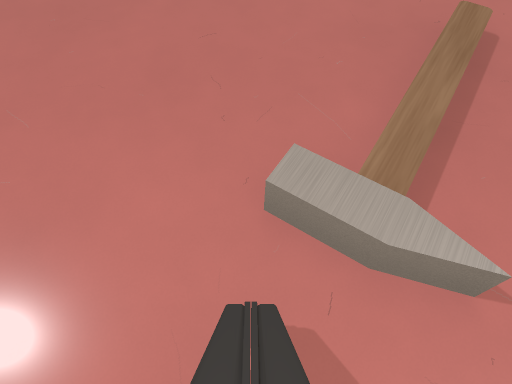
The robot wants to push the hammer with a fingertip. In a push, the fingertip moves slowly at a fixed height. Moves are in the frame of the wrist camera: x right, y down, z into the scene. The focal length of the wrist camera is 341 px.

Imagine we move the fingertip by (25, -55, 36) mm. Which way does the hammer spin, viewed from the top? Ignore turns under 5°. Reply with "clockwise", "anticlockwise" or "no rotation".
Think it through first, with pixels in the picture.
The push goes from (250, 320) to (312, 156).
In the picture, it goes mostly up.
The center of mass is at (365, 198). Projected to the push's height, it's at (367, 194).
The push's line passes left of the center of mass.
Pushing up, left of the center of mass, turns it clockwise.
Answer: clockwise
